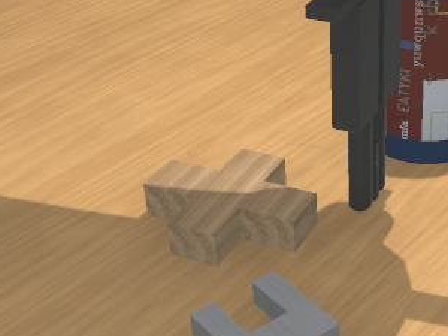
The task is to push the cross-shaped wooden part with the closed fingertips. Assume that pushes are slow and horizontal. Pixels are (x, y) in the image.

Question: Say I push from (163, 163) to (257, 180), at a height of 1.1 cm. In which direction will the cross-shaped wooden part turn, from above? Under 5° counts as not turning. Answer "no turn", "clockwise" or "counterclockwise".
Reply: clockwise
